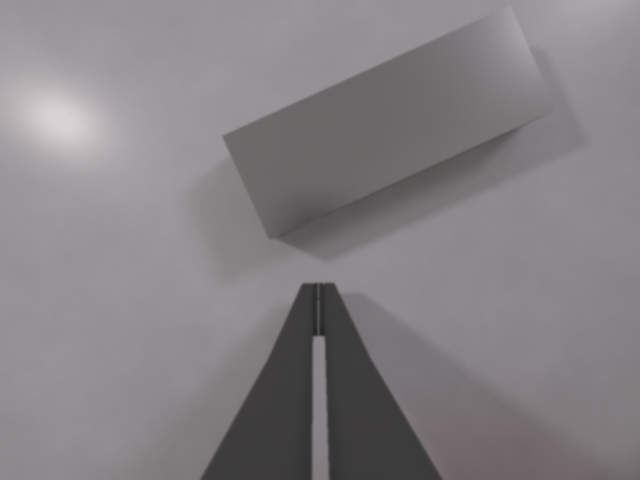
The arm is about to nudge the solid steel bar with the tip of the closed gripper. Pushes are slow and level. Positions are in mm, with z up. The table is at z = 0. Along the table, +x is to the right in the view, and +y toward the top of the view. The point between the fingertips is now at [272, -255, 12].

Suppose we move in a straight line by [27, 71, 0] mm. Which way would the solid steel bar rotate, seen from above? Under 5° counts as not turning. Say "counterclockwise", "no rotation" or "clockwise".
clockwise

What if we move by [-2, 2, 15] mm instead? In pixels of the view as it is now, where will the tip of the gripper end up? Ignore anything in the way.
[313, 286]

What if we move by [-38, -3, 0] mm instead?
[229, 292]

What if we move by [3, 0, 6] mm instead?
[326, 288]
